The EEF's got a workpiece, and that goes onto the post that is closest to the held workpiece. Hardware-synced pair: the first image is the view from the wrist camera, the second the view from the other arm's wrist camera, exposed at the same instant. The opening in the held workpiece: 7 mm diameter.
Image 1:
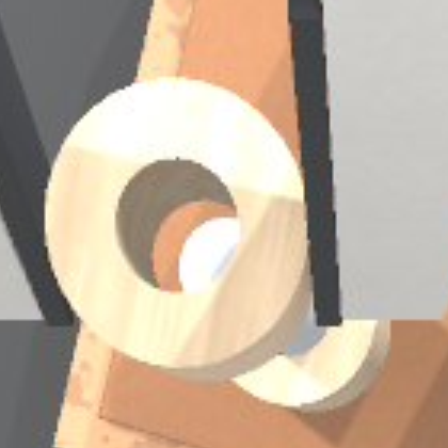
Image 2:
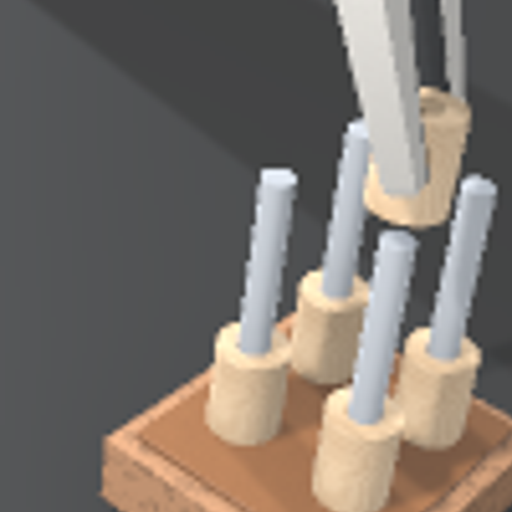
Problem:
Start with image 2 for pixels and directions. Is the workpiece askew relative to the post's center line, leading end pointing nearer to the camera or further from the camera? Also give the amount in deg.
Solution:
nearer, 4°
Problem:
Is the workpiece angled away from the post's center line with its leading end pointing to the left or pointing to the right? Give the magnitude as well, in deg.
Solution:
left, 1°
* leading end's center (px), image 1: x=206, y=259
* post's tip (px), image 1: x=225, y=269
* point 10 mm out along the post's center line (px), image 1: x=203, y=254
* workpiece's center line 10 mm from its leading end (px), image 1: x=192, y=243
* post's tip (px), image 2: x=398, y=240
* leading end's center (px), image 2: x=405, y=205
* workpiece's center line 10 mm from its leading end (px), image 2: x=416, y=154
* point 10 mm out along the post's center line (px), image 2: x=408, y=192
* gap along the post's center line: 7.5 mm
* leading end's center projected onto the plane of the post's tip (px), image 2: x=398, y=241
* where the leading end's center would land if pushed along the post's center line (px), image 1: x=222, y=270
